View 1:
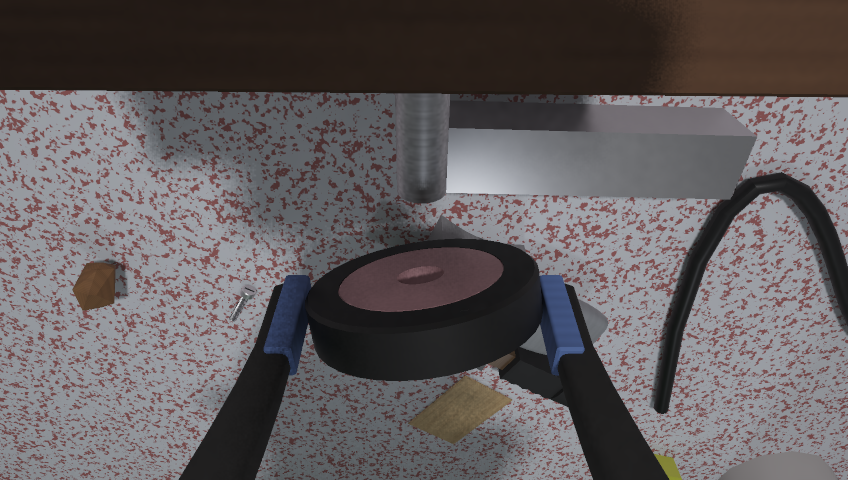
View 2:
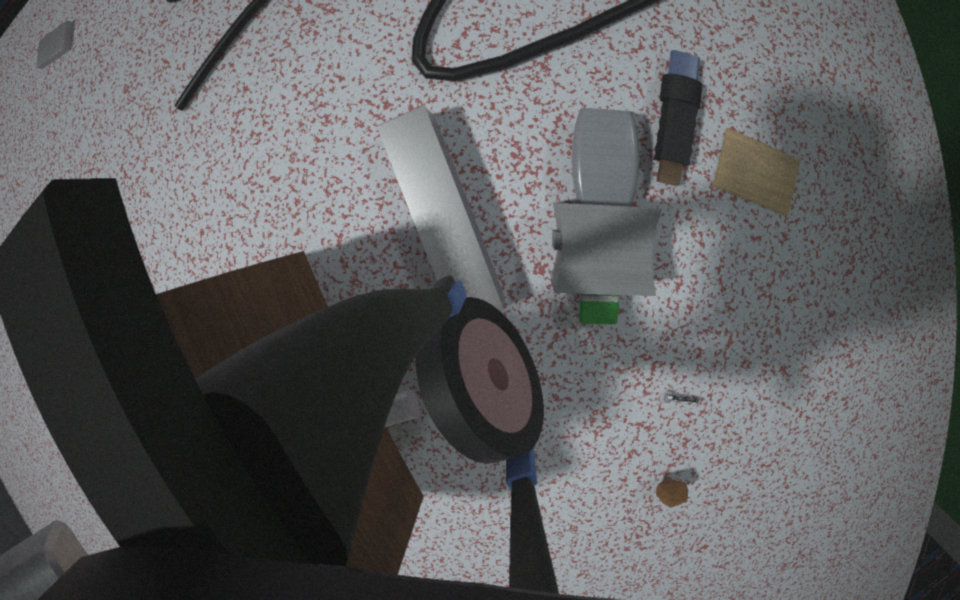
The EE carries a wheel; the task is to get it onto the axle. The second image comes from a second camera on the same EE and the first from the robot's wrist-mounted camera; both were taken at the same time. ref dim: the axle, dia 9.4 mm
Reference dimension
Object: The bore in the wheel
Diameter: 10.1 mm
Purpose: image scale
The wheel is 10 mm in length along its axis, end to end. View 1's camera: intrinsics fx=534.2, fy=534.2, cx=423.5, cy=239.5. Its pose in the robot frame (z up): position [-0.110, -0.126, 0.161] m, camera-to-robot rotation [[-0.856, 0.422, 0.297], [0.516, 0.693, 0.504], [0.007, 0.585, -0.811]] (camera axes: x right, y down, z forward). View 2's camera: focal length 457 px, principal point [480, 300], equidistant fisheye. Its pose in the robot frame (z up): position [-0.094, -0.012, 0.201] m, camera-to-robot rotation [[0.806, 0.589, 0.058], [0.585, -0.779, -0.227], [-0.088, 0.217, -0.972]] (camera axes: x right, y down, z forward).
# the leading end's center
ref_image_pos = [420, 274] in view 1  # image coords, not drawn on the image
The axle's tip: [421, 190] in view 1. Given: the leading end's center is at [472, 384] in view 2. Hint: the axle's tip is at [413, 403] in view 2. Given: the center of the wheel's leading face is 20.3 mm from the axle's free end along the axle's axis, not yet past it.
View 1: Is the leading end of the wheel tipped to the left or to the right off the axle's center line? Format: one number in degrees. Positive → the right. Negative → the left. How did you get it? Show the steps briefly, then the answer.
Leading end at [420, 274]
10 mm back along its center line: [427, 317]
If it were straight, that would be at [420, 309]
The difference has a component of 7.1 px to the right
At about 4.54 px/mm, that's 7.1 / 4.54 = 1.6 mm
Its tail end leans asin(1.6 / 10) = 9° that way, so its leading end points to the left
Answer: -9

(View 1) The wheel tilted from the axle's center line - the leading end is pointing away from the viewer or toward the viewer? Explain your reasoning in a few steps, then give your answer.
Leading end at [420, 274]
10 mm back along its center line: [427, 317]
If it were straight, that would be at [420, 309]
The difference has a component of 10.0 px toward the viewer
At about 3.16 px/mm, that's 10.0 / 3.16 = 3.2 mm
Its tail end leans asin(3.2 / 10) = 19° that way, so its leading end points away from the viewer
Answer: Away
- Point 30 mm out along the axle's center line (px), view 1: [420, 306]
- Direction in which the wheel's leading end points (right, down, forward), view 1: [-0.14, -0.95, -0.29]
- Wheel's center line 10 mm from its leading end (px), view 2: [498, 374]
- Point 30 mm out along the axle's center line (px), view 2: [501, 373]
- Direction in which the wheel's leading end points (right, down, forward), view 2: [-0.78, 0.40, 0.49]
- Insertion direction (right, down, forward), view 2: [-0.92, 0.35, 0.16]
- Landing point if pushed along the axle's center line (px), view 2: [412, 404]
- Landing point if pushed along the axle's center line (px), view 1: [421, 192]
